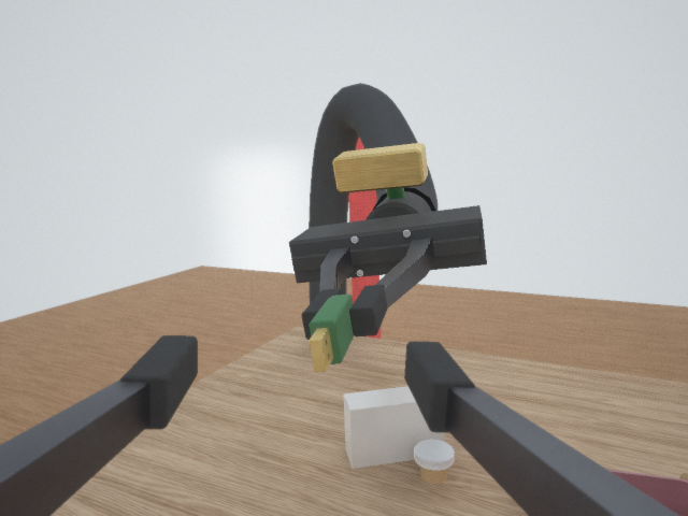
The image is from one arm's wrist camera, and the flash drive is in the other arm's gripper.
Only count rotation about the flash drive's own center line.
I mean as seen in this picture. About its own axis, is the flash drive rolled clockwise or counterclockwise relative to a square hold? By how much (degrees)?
0 deg

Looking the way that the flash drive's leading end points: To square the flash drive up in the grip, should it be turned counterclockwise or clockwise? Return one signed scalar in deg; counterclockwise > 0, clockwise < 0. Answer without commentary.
0
